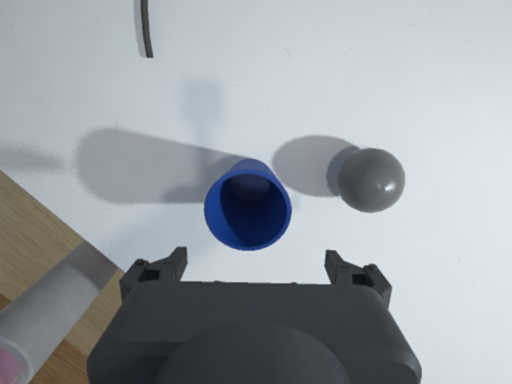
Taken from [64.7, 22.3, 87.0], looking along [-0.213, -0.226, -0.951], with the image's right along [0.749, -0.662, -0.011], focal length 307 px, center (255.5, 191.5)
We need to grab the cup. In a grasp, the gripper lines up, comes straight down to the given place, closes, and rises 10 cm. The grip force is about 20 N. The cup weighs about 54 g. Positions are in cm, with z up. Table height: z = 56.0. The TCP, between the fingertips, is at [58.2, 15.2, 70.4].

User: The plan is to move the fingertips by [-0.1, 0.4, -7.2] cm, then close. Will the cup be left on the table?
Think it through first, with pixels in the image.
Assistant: Open fingertips: [202, 208] and [303, 210]
Their height above the table: 7.2 cm
Way in: clear.
The fingers overlap it by 1.5 cm from their tips.
Width at the pads: 6.8 cm
Once gripped, the pads press on it head-on.
Weight: about 54 g
Center of mass: [249, 193], 0.5 cm horizontally from the middle of where it's gripped
The pads can hold that.
Answer: No.
